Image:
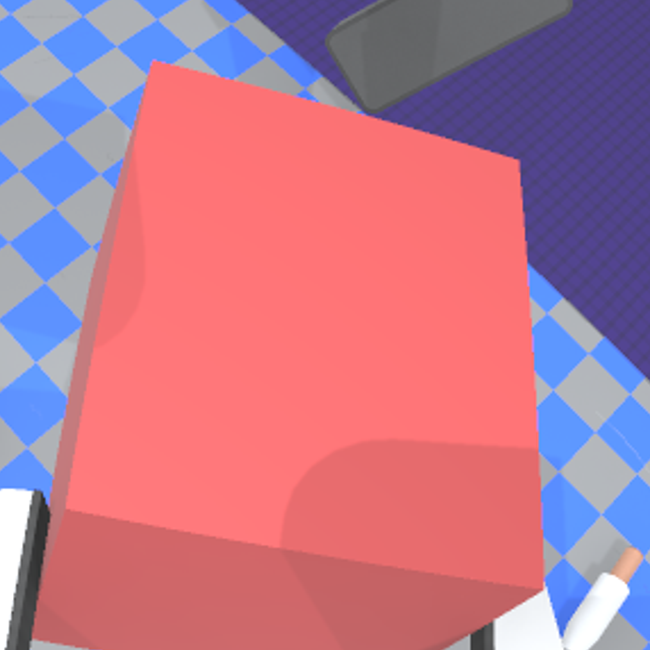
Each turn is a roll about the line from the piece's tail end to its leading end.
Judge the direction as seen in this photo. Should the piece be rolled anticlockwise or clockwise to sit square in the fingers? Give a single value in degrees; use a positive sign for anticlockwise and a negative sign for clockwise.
14
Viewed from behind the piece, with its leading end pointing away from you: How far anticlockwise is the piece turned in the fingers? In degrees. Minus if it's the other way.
-14
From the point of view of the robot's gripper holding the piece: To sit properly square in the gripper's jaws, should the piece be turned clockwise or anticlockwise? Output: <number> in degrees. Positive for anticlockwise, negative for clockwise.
14
